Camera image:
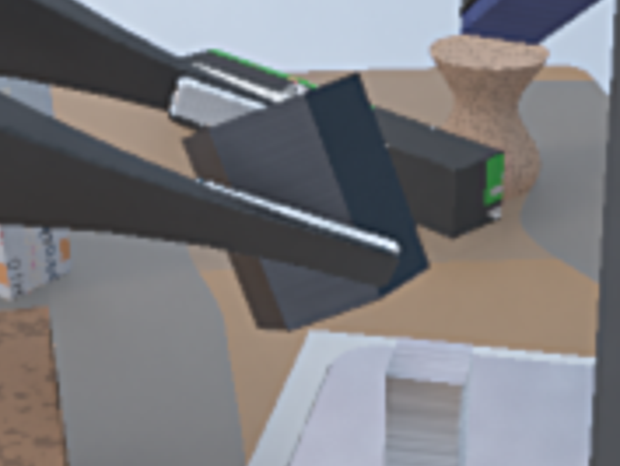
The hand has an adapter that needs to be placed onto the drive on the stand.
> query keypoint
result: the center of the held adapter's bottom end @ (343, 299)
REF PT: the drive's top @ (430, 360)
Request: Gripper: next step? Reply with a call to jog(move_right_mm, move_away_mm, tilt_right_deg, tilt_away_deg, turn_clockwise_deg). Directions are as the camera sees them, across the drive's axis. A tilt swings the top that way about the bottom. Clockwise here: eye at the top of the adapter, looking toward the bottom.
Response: jog(14.0, -2.7, 22, -17, 9)
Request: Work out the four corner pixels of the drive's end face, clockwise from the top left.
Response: (397, 337), (474, 345), (465, 384), (384, 376)
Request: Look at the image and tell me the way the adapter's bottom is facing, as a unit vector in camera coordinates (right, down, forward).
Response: [0.35, 0.91, 0.23]
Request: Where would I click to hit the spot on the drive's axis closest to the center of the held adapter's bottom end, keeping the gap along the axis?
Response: (432, 309)
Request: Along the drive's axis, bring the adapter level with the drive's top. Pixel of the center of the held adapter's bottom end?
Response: (343, 350)
